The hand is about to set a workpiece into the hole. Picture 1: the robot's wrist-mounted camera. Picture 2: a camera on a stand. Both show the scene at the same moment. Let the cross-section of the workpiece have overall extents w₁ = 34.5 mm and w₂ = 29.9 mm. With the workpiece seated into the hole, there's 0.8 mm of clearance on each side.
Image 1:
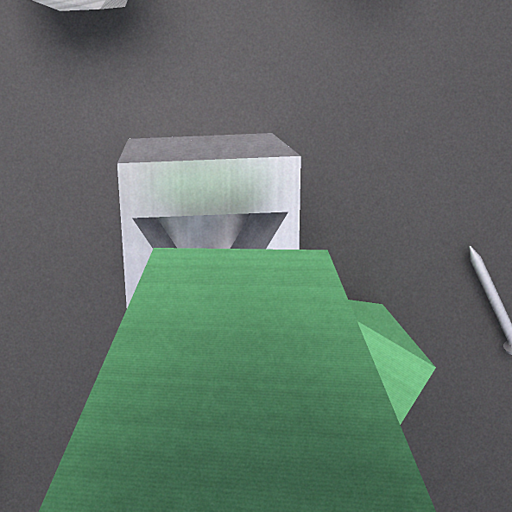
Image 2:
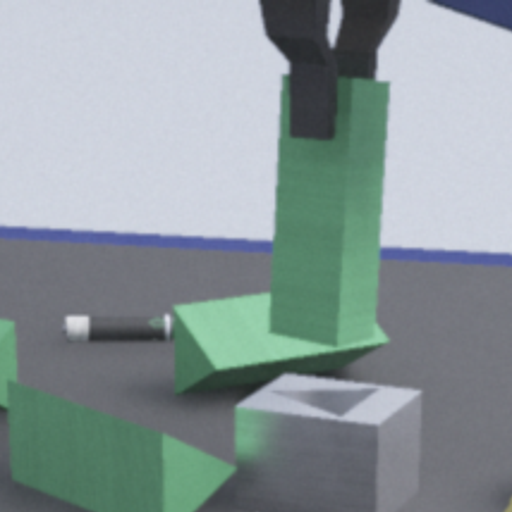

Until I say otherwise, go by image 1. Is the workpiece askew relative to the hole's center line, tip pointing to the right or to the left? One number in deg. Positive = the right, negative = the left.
8

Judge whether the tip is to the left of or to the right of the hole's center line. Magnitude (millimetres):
4 mm right
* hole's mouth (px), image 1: (211, 257)
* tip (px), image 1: (238, 294)
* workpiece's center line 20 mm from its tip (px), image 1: (238, 348)
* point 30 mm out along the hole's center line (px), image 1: (223, 318)
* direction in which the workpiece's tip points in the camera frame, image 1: [0.14, -0.25, 0.96]
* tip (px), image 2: (326, 339)
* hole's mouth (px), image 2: (330, 398)
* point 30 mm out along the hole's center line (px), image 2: (331, 307)
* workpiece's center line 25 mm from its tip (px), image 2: (331, 259)
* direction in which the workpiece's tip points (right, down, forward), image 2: [-0.07, 0.95, 0.29]
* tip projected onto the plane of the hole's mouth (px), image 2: (325, 401)
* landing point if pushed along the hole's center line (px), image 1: (227, 256)
